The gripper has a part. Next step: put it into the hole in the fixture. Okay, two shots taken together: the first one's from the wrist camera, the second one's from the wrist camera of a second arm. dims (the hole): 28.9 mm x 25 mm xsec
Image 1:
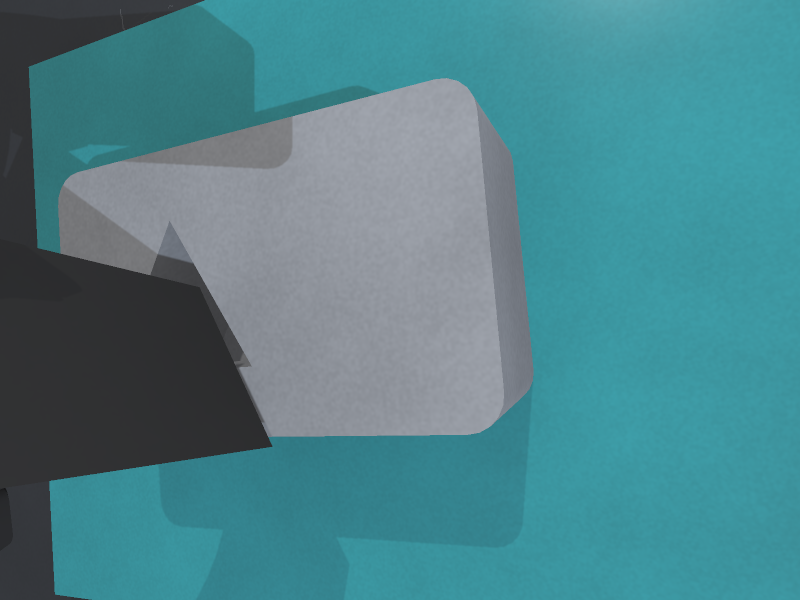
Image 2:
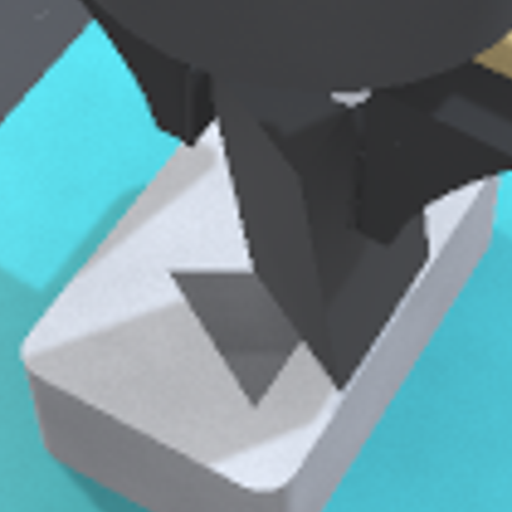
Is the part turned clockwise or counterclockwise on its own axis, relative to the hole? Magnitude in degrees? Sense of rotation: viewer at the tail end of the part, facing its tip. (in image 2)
0 degrees
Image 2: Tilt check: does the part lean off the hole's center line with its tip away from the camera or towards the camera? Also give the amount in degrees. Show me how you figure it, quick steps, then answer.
Tip at [341, 305]
30 mm back along its center line: [318, 182]
If it were straight, that would be at [344, 191]
The difference has a component of 9.9 px away from the camera
At about 5.65 px/mm, that's 9.9 / 5.65 = 1.8 mm
Its tail end leans asin(1.8 / 30) = 3° that way, so its tip points towards the camera
Answer: 3 degrees towards
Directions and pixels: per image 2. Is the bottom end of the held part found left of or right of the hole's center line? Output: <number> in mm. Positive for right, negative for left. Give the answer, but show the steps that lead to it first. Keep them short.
Tip at [341, 305], hole at [257, 315]
Gap along the axis ≈ 3.4 mm
Pushed straight in, it lands at [340, 317]
Its miss has a component of 83.5 px right
Scale that way ≈ 6.37 px/mm
Offset = 83.5 / 6.37 = 13.1 mm
Answer: +13.1
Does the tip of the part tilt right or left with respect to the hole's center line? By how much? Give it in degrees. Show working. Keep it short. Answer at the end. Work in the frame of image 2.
Tip at [341, 305]
30 mm back along its center line: [318, 182]
If it were straight, that would be at [344, 191]
The difference has a component of 25.9 px left
At about 7.01 px/mm, that's 25.9 / 7.01 = 3.7 mm
Its tail end leans asin(3.7 / 30) = 7° that way, so its tip points right
Answer: 7 degrees right
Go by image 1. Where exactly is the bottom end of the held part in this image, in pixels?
[196, 391]
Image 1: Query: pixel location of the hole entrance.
[175, 320]
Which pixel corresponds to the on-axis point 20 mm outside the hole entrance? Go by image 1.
[61, 323]
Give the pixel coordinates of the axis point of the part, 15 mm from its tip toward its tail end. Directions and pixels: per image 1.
[111, 391]
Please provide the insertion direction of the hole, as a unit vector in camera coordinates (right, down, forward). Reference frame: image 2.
[-0.04, 0.61, 0.79]
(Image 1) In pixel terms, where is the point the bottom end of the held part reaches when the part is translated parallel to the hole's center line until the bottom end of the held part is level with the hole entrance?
[211, 388]
